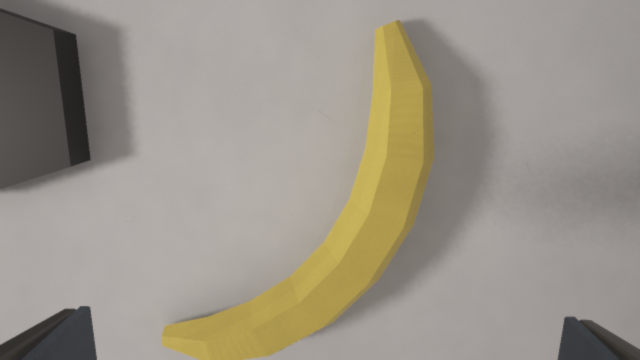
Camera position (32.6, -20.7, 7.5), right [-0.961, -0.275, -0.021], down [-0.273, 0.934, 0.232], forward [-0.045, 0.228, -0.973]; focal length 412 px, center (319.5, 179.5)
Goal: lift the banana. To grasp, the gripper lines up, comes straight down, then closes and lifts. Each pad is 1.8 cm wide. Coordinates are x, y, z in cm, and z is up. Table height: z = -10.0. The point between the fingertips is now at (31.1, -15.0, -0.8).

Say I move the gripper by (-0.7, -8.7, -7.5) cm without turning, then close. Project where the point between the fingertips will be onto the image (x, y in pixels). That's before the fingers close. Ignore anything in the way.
(412, 15)

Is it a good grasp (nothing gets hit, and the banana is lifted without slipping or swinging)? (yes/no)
no

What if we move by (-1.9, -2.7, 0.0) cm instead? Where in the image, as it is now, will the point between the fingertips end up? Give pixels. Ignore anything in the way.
(444, 260)

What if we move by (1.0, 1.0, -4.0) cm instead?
(287, 287)
